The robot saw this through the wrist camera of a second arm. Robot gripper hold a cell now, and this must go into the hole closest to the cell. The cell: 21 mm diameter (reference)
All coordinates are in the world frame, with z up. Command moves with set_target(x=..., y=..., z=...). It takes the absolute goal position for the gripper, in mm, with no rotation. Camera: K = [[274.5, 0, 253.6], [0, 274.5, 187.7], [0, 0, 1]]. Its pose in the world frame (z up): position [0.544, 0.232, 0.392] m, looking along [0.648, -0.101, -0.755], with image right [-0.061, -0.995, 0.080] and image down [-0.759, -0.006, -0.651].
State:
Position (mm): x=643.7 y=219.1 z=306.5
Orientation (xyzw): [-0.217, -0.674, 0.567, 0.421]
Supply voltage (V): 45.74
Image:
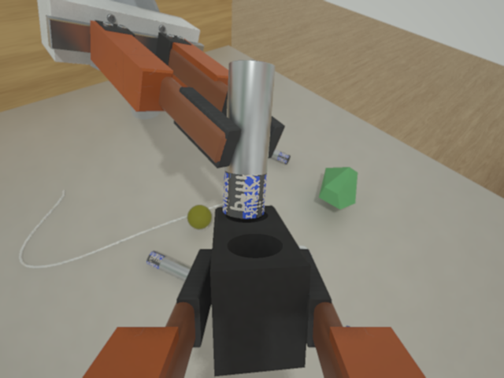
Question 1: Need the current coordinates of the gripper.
x=643.7 y=219.1 z=306.5
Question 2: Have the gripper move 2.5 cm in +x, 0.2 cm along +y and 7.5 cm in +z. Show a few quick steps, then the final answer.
Now at x=643.7 y=219.1 z=306.5
Move by x=25.0 y=2.0 z=75.0
x: 643.7 + 25.0 = 668.7
y: 219.1 + 2.0 = 221.1
z: 306.5 + 75.0 = 381.5
Answer: set_target(x=668.7, y=221.1, z=381.5)
